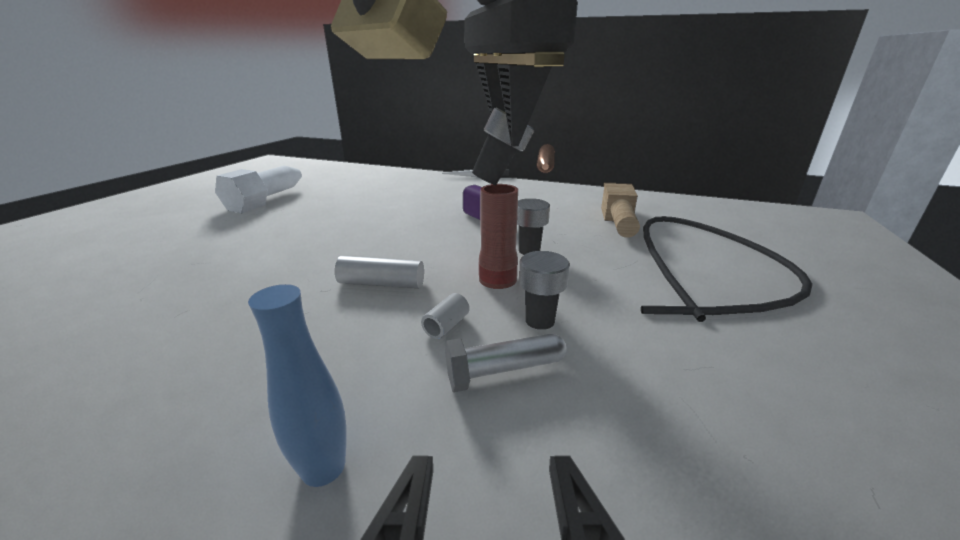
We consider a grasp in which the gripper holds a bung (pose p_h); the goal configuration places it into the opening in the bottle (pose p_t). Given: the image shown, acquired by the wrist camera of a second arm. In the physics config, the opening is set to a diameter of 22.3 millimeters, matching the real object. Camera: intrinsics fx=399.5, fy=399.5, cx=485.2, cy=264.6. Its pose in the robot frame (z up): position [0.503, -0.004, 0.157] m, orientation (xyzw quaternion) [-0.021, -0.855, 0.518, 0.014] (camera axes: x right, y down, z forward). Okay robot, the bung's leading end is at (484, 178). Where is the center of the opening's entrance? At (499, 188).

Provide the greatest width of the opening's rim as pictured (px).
31 px
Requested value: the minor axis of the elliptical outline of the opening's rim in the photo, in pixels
9 px
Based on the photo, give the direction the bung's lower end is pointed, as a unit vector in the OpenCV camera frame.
[-0.46, 0.83, 0.32]
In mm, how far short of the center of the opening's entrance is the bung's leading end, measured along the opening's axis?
6.7 mm
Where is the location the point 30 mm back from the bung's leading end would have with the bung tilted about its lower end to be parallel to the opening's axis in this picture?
(484, 134)
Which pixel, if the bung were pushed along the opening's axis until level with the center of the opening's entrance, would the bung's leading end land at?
(484, 187)
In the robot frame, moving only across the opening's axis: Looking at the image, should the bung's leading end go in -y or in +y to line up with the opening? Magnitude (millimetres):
Unclear from this view: somewhere between 4.0 mm -y and 7.0 mm +y. A closer look or another angle would help.
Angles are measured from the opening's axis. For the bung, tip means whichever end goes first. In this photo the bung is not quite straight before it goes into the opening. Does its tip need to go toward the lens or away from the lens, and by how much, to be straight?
Away from the lens, 7°
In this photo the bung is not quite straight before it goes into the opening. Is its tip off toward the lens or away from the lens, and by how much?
Toward the lens, 7°
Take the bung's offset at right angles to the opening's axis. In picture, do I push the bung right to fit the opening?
Yes
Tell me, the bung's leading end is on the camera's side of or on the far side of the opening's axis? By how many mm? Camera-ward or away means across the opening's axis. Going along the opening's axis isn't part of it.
Can't tell exactly from this view: somewhere between 6.0 mm to the camera's side and 5.0 mm to the far side. A closer look or another angle would help.
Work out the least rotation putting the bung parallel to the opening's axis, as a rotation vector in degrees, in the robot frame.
[-5, 28, 0]
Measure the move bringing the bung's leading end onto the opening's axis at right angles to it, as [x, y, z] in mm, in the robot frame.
[-10.7, 3.2, 0.0]
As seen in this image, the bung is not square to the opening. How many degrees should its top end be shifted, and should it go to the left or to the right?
27 degrees, to the left
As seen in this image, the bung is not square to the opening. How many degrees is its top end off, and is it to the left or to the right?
27 degrees, to the right
